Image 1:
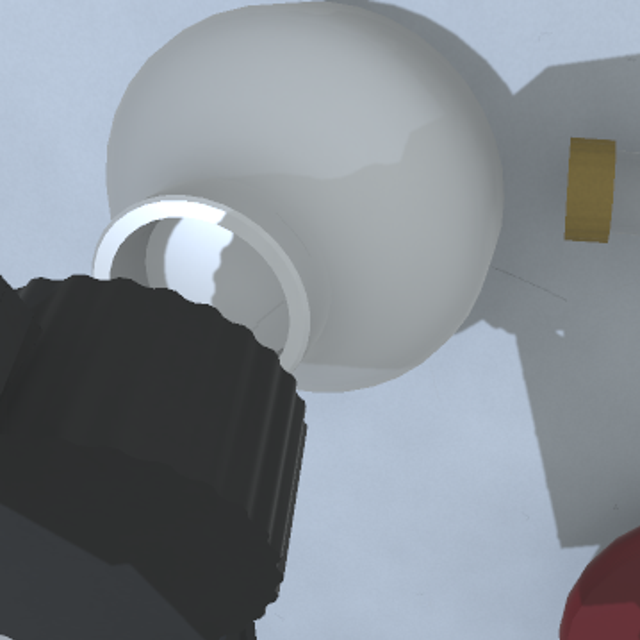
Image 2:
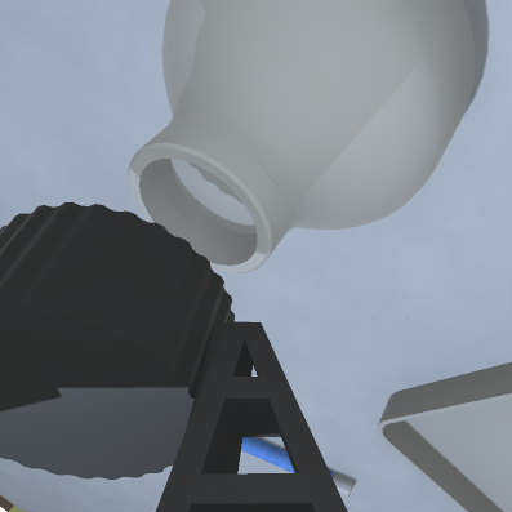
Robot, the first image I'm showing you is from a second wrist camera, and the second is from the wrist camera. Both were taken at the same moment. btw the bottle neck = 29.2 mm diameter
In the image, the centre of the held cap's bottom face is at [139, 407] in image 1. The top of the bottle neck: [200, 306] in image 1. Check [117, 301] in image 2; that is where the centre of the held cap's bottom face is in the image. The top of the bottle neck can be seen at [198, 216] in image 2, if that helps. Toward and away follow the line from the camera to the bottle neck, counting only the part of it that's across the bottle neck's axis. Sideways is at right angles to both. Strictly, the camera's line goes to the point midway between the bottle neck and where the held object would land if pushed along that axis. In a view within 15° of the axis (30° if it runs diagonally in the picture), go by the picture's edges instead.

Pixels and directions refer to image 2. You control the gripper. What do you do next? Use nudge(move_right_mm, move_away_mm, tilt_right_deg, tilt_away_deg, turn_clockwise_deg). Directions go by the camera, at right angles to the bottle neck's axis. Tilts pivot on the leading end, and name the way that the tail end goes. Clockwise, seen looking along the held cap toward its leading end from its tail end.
nudge(0.3, 4.1, -10, 17, 0)
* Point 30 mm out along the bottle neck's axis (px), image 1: [78, 409]
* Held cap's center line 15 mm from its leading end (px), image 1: [100, 518]
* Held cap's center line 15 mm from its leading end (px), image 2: [78, 375]
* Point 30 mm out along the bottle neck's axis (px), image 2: [91, 332]
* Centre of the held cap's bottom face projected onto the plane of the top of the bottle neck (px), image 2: [206, 204]
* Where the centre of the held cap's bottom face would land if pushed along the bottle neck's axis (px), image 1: [229, 321]

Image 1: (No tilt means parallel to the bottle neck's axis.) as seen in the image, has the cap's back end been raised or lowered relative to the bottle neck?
it's been lowered.

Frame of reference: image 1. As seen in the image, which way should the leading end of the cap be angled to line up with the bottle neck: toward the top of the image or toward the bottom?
bottom
